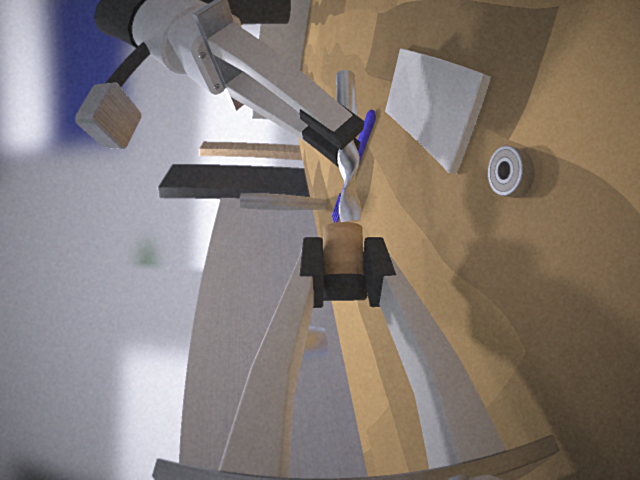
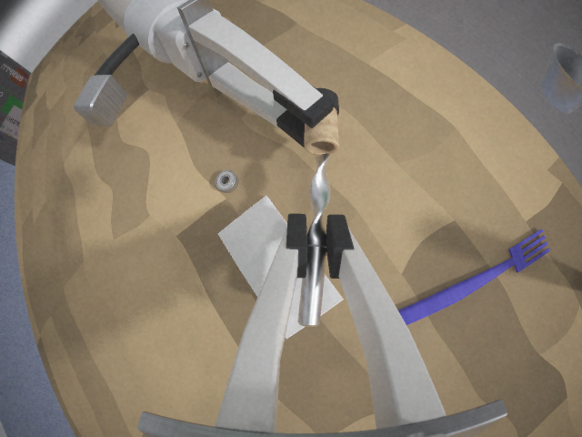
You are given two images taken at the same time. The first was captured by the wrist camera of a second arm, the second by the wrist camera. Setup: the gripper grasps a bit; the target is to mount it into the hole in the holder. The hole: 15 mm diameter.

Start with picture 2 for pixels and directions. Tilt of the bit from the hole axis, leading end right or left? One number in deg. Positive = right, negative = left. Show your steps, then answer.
Leading end at (322, 156)
50 mm back along its center line: (316, 240)
If it were straight, that would be at (323, 240)
The difference has a component of 7.1 px left
At about 1.83 px/mm, that's 7.1 / 1.83 = 3.9 mm
Its rear end leans asin(3.9 / 50) = 4° that way, so its leading end points right
Final answer: 4
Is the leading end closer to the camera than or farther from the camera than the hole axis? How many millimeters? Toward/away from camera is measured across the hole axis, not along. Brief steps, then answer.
Picture 2: leading end at (322, 156), hole at (321, 148)
Picture 1: leading end at (350, 221), hole at (342, 227)
Let g be the gap along the axis, d the offset away from picture 2's camera, and s the offset to the right in picture 2
s ≈ 0.5 mm
In picture 2 it looks 4.8 mm out along the axis: 0.89 g + 0.46 d = 4.8
In picture 1 it looks 4.2 mm across the axis (right is positive): 0.99 d - 0.17 s = 4.2
Solving: g = 3.2 mm, d = 4.3 mm
Final answer: 4.3 mm farther
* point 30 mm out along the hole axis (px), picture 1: (341, 174)
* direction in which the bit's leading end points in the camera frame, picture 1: [0.00, 0.99, -0.15]
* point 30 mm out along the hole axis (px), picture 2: (322, 197)
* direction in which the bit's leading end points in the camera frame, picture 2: [0.10, -0.97, 0.22]
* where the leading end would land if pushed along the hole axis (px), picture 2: (322, 151)
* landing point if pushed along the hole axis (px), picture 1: (350, 227)
